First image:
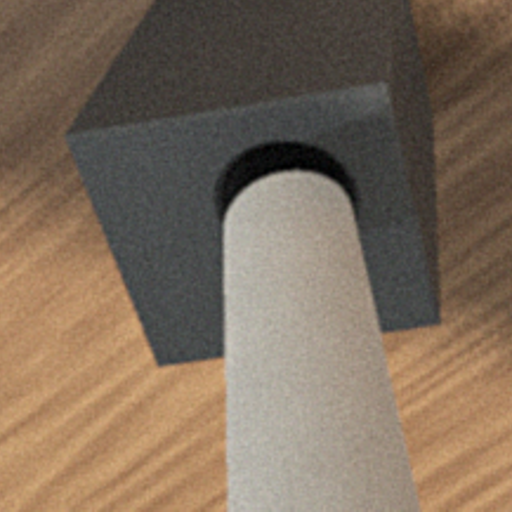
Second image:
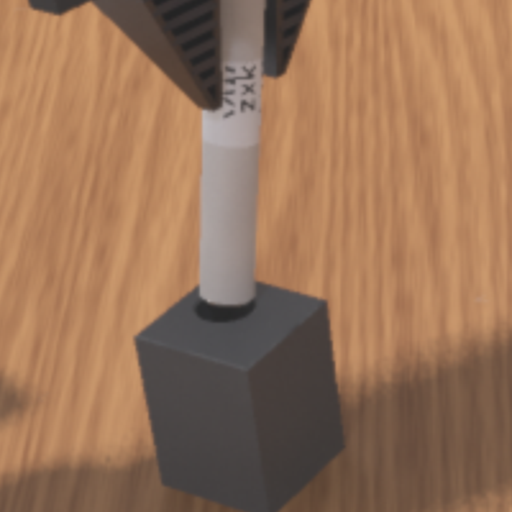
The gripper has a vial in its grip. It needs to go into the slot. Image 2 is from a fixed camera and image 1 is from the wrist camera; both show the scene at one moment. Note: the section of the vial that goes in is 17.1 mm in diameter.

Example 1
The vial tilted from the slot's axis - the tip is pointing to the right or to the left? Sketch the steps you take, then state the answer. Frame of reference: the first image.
Tip at (288, 220)
30 mm back along its center line: (312, 412)
If it were straight, that would be at (247, 418)
The difference has a component of 61.7 px to the right
At about 9.79 px/mm, that's 61.7 / 9.79 = 6.3 mm
Its tail end leans asin(6.3 / 30) = 12° that way, so its tip points to the left
Answer: left
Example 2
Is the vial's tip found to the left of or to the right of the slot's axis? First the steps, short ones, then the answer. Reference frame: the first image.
Tip at (288, 220), slot at (287, 201)
Gap along the axis ≈ 3.1 mm
Pushed straight in, it lands at (291, 205)
Its miss has a component of 5.2 px to the right
Scale that way ≈ 7.25 px/mm
Offset = 5.2 / 7.25 = 0.7 mm
Answer: right
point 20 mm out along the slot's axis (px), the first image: (263, 313)
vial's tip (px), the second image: (226, 296)
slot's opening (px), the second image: (225, 305)
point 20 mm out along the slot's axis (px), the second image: (216, 249)
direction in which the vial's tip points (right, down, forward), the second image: [-0.11, 0.85, 0.52]
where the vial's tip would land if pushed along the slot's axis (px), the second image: (228, 304)
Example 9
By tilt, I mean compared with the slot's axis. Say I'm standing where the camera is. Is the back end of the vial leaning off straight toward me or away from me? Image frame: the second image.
Away
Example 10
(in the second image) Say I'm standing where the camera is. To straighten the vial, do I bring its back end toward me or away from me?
Toward
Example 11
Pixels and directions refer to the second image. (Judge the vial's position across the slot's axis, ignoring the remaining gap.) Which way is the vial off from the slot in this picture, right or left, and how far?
Right, 0.9 mm
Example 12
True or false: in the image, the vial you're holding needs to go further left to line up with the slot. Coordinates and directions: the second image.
True
